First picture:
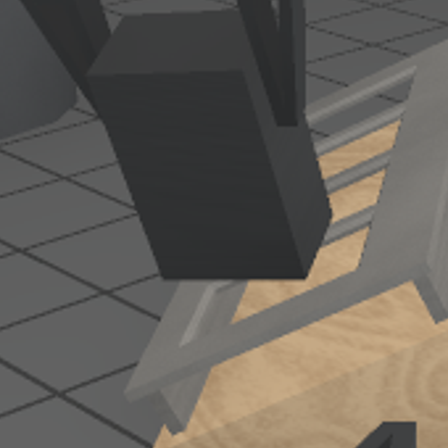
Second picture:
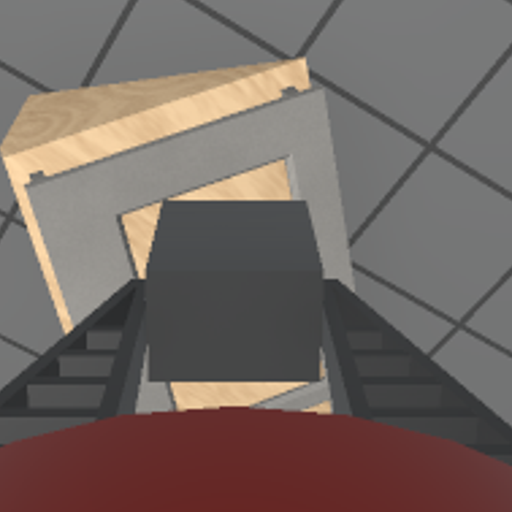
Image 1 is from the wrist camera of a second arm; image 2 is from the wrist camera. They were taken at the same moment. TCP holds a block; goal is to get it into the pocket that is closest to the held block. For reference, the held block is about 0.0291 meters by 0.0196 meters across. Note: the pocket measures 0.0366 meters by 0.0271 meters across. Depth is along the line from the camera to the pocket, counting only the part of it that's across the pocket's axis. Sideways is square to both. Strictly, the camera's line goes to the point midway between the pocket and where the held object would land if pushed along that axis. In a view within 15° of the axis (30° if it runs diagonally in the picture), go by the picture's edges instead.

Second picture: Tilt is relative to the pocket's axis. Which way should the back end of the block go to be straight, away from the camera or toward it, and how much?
Away from the camera, 20 degrees.
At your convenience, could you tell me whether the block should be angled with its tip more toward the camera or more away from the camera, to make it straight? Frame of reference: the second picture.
Toward
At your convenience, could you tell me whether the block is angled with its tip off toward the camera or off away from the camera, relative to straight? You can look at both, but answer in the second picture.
Away
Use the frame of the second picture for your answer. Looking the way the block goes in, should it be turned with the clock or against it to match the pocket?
Against it
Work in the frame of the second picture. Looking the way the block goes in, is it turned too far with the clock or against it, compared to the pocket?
With it
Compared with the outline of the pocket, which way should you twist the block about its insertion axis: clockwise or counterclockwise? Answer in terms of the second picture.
Twist it counterclockwise.
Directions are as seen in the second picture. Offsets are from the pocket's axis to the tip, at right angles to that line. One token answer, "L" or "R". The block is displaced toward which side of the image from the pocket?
R
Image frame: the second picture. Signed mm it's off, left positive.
-2.1 mm
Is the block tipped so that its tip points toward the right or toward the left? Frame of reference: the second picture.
Its tip points toward the right.
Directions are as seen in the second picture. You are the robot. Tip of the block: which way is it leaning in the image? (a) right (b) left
a
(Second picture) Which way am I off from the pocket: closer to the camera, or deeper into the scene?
Closer to the camera.
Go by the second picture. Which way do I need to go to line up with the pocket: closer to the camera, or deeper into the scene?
Deeper into the scene.
